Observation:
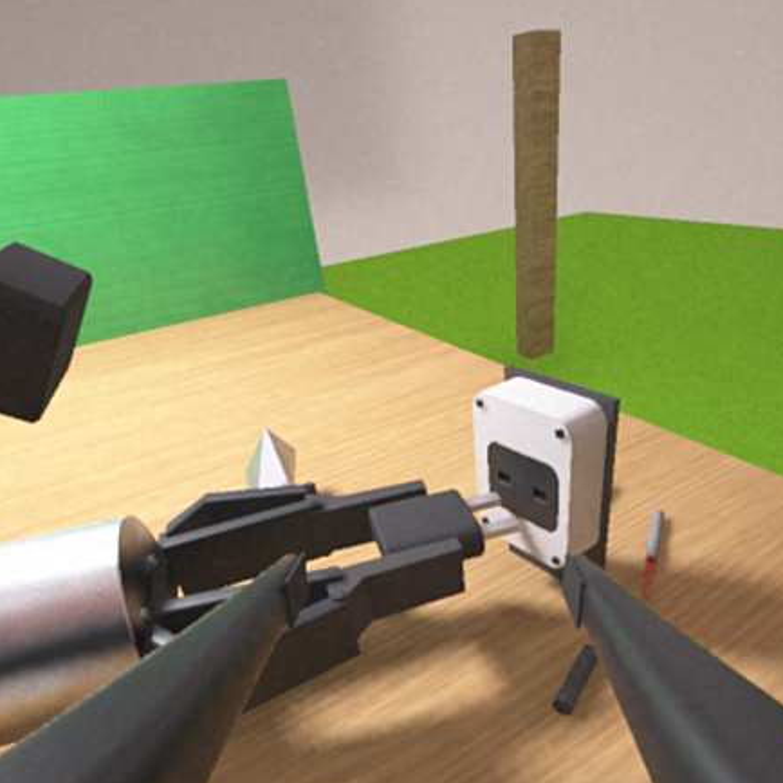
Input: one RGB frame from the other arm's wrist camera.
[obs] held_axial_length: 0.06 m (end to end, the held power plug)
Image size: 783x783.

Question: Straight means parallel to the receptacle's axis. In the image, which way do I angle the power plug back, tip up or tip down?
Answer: Tip up
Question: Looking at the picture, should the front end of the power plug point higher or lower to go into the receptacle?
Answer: higher
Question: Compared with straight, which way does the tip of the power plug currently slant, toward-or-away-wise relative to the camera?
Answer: Toward the camera
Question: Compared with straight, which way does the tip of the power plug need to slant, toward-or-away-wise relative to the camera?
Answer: Away from the camera
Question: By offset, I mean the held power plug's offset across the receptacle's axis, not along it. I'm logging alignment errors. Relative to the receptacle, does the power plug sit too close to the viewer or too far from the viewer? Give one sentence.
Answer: It sits too far from the viewer.
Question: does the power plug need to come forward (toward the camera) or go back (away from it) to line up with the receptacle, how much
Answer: forward, 6.6 mm
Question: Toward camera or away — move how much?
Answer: 6.6 mm toward the camera.
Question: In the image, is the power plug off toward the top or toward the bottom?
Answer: Bottom
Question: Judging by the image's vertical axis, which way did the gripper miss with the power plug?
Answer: Down
